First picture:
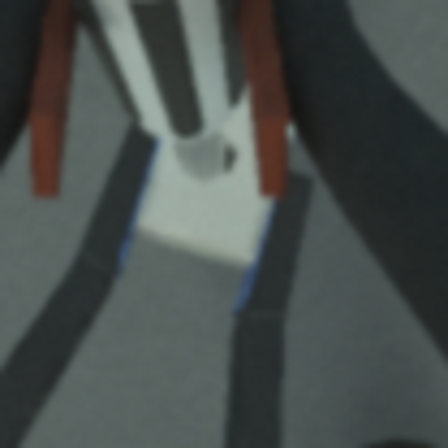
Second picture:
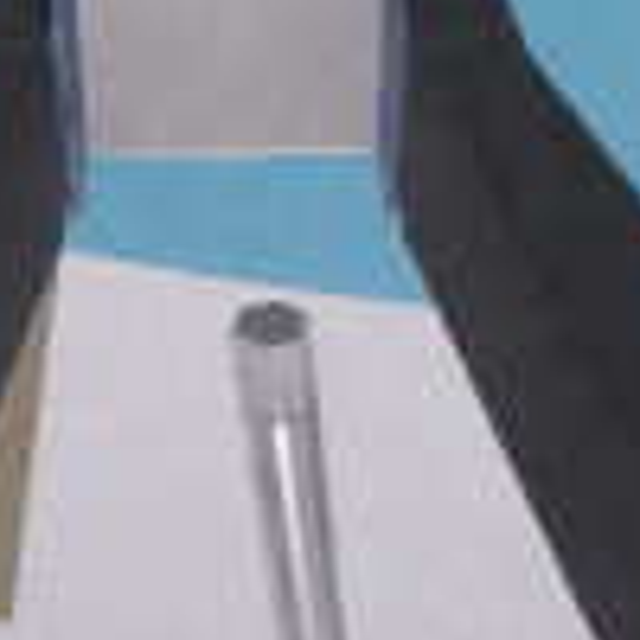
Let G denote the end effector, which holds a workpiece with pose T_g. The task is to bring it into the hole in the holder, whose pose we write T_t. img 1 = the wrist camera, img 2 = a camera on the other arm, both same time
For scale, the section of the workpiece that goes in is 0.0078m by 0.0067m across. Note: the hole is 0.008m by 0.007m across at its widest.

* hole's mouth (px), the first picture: (218, 155)
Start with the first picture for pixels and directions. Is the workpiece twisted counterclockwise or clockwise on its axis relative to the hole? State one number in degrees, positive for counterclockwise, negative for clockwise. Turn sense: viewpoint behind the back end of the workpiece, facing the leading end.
17
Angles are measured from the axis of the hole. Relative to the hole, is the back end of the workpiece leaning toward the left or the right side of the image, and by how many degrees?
Toward the left side, 5 degrees
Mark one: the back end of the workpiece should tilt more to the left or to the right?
right
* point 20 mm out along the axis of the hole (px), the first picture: (225, 138)
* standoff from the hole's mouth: 24.8 mm
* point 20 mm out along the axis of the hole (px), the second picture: (240, 245)
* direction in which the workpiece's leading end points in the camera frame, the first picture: [0.07, 0.26, 0.96]
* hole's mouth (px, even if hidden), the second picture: (237, 65)
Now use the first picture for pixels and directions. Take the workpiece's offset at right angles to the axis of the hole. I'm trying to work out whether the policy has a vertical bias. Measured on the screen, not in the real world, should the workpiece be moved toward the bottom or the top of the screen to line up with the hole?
Top
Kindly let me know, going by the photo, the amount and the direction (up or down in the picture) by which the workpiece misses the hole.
Down, 4.8 mm
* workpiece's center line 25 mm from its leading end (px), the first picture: (196, 137)
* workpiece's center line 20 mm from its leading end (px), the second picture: (287, 469)
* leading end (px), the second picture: (268, 320)
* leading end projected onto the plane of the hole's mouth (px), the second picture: (266, 97)
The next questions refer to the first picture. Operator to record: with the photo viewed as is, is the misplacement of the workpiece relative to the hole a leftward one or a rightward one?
Leftward
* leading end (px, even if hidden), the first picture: (203, 162)
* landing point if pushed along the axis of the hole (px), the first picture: (196, 181)
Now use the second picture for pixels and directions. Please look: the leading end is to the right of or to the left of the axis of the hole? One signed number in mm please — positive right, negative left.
2.5
